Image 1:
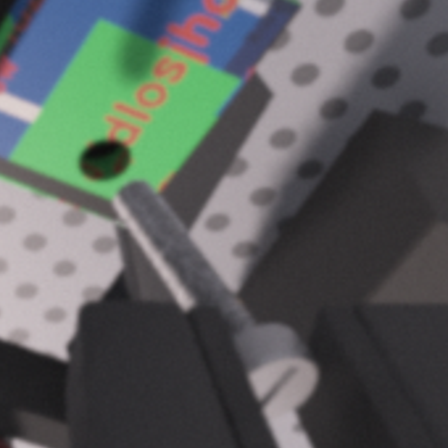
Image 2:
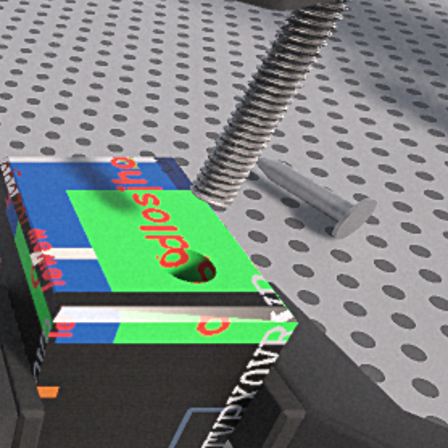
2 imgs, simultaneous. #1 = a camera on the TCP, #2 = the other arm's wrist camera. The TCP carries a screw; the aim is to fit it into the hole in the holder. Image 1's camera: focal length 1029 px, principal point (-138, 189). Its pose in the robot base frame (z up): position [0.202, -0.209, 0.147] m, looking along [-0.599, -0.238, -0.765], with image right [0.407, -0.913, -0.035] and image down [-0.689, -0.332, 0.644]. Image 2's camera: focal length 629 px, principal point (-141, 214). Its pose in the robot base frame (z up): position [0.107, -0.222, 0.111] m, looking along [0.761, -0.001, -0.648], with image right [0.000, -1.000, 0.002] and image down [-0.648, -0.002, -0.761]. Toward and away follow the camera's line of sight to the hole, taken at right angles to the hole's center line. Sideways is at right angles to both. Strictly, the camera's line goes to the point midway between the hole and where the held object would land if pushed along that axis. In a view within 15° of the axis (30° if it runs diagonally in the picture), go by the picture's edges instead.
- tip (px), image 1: (132, 194)
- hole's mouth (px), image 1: (104, 160)
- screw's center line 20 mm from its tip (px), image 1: (240, 345)
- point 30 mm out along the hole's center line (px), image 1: (174, 387)
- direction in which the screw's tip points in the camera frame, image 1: [-0.22, -0.58, 0.78]
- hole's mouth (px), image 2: (187, 264)
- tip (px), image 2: (209, 197)
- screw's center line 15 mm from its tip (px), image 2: (296, 44)
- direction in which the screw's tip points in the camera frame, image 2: [-0.21, 0.84, 0.51]
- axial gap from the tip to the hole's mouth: 0.73 cm
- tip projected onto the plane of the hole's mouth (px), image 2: (186, 254)
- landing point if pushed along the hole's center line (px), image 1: (117, 150)
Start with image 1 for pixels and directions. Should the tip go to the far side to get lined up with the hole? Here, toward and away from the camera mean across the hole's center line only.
yes
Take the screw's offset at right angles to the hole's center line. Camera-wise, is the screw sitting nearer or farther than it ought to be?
nearer
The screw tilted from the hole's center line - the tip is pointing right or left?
left
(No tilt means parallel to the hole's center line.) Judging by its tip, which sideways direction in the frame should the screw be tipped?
Right
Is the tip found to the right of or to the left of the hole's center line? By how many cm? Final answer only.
right, 0.15 cm
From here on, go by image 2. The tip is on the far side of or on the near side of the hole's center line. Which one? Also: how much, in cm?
far side, 0.16 cm
